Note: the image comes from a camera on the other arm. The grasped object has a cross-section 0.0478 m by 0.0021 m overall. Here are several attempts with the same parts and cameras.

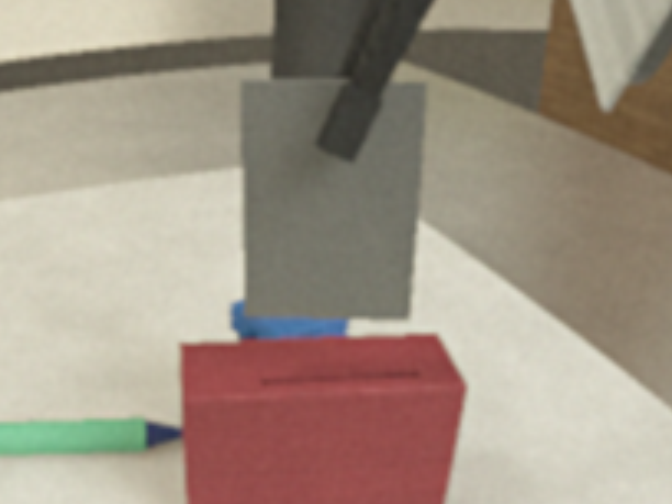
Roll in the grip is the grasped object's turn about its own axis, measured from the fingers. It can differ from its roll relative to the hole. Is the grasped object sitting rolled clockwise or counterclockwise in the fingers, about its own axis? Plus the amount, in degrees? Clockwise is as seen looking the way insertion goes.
clockwise, 11.0°
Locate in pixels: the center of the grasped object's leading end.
[327, 317]
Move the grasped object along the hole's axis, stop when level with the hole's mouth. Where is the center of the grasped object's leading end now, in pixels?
[323, 378]
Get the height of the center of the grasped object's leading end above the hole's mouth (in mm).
21.1 mm

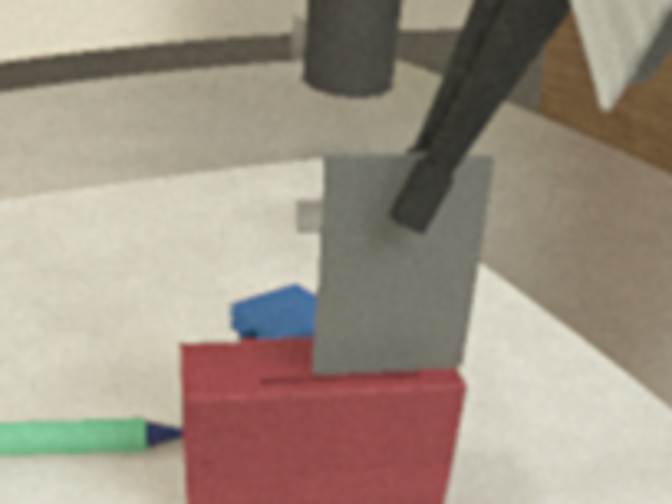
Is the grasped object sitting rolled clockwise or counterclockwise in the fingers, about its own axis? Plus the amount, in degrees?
0.0°
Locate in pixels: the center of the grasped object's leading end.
[389, 369]
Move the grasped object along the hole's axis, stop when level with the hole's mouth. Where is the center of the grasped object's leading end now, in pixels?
[388, 371]
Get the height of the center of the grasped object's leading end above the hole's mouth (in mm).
0.5 mm

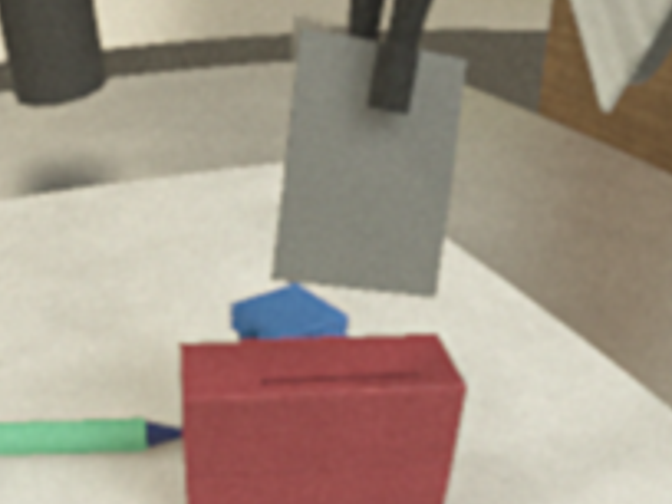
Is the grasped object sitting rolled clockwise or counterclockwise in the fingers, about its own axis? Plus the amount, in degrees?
clockwise, 27.9°
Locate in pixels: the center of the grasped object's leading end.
[355, 289]
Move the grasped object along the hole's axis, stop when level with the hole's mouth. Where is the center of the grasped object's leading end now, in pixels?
[346, 388]
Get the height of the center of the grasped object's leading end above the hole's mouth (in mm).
32.8 mm

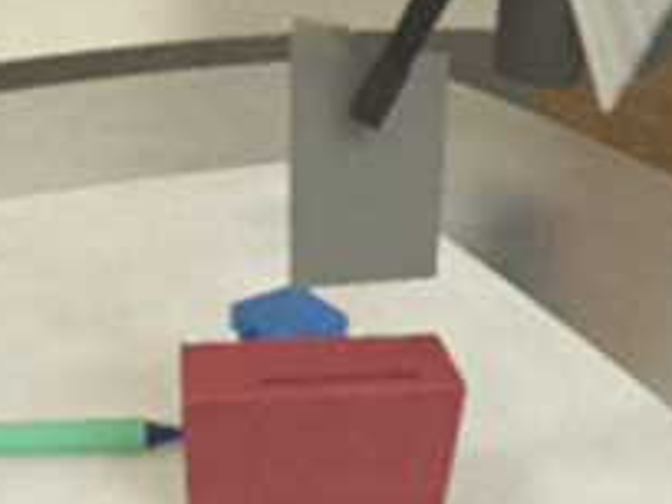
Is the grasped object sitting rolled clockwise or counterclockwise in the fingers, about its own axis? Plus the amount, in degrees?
counterclockwise, 30.2°
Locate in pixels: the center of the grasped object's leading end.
[364, 283]
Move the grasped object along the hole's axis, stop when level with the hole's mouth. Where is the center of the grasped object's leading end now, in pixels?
[358, 357]
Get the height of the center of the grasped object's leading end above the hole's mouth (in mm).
26.0 mm

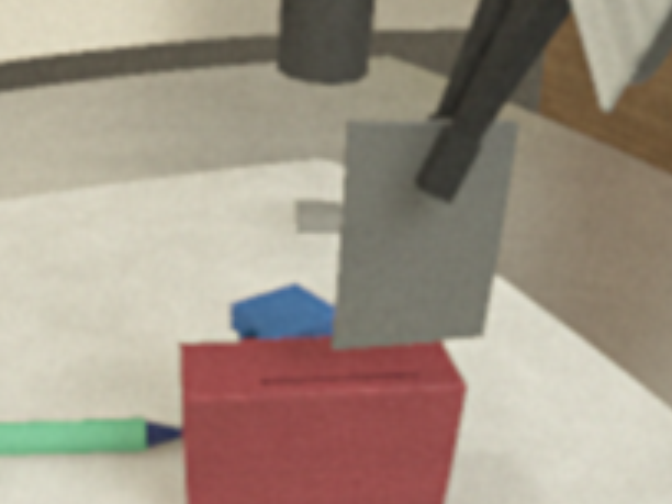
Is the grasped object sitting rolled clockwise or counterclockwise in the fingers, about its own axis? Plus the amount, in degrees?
0.0°
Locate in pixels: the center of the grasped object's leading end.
[409, 341]
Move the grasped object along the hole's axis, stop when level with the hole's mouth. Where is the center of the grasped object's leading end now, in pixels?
[405, 375]
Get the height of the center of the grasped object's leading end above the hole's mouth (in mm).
11.8 mm

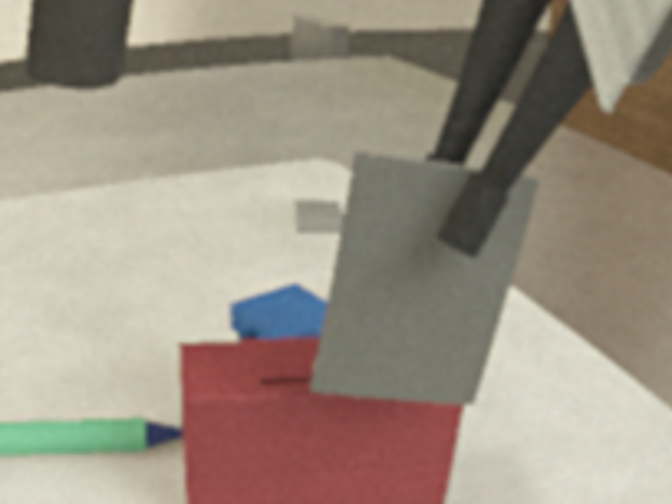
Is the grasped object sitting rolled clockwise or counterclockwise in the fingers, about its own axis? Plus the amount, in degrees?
clockwise, 30.3°
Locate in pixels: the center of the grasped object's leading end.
[394, 397]
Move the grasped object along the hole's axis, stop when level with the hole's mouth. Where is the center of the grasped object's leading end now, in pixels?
[391, 413]
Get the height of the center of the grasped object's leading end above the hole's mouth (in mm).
5.6 mm

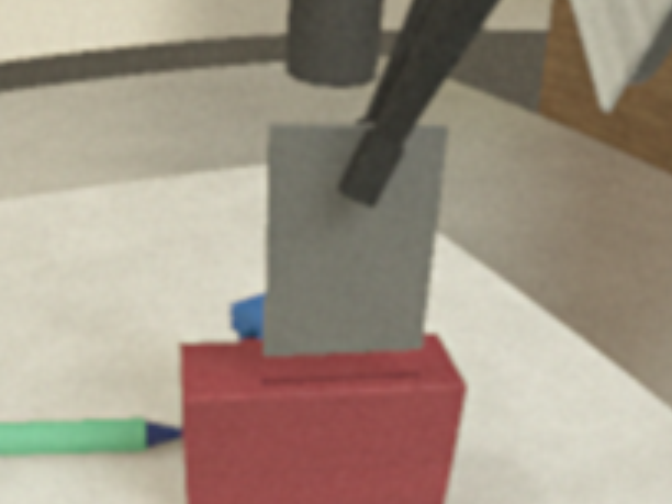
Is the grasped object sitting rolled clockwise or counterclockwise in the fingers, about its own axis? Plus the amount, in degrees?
0.0°
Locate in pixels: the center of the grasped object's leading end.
[343, 351]
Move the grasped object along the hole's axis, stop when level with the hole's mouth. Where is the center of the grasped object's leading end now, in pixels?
[341, 378]
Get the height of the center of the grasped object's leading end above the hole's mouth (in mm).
9.5 mm

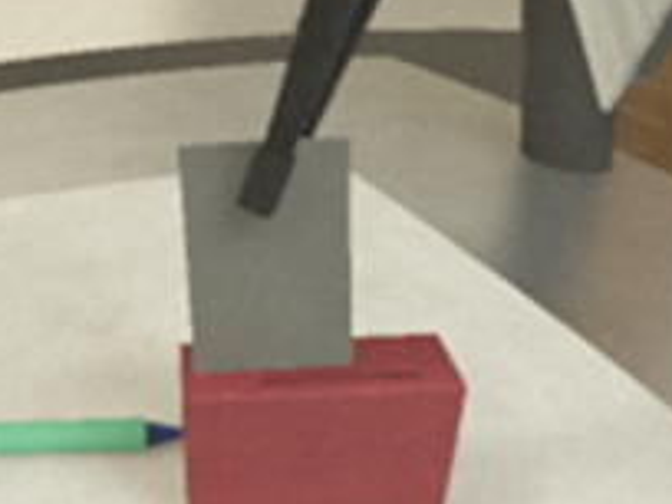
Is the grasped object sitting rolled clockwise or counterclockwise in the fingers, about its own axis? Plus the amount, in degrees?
counterclockwise, 23.2°
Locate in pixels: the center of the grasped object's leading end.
[273, 368]
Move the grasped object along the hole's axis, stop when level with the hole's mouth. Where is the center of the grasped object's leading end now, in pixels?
[272, 372]
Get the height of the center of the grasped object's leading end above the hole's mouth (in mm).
1.5 mm
